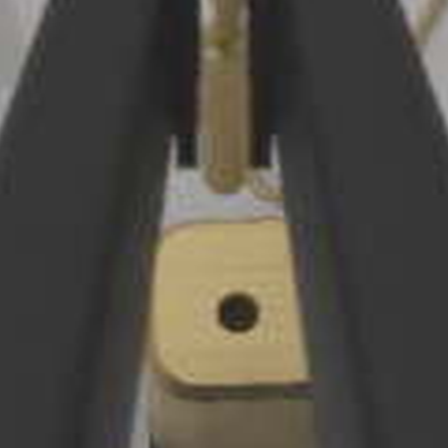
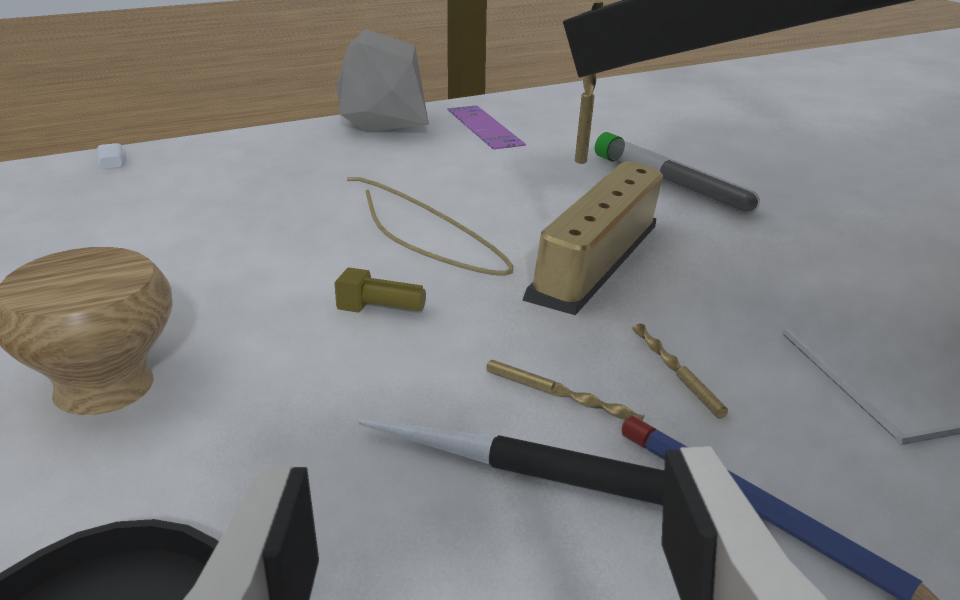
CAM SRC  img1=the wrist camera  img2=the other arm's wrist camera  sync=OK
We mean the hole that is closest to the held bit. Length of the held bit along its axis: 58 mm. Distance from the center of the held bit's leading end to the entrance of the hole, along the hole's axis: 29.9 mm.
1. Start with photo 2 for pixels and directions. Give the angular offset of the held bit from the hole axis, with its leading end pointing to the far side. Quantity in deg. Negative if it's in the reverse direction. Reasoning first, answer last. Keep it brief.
Leading end at x=580, y=162
50 mm back along its center line: x=595, y=26
If it were straight, that would be at x=604, y=28
The difference has a component of 0.8 px to the far side
At about 0.75 px/mm, that's 0.8 / 0.75 = 1.1 mm
Its rear end leans asin(1.1 / 50) = 1° that way, so its leading end points to the near side
Answer: -1
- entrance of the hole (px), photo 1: x=238, y=313
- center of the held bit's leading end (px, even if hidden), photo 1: x=224, y=177
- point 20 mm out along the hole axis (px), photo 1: x=239, y=239
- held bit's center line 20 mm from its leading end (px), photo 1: x=224, y=71
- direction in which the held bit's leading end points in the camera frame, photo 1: [0.00, 0.65, 0.76]
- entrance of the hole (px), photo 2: x=575, y=232
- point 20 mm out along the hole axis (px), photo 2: x=583, y=186
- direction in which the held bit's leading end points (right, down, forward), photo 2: [-0.04, 0.86, 0.51]
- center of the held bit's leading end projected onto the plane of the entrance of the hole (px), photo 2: x=568, y=232
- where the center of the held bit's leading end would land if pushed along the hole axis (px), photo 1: x=224, y=293
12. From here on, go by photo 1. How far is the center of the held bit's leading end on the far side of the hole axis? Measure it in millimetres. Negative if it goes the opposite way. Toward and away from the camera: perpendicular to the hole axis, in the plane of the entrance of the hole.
2.3
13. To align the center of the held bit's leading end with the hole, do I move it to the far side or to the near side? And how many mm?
near side, 2.3 mm
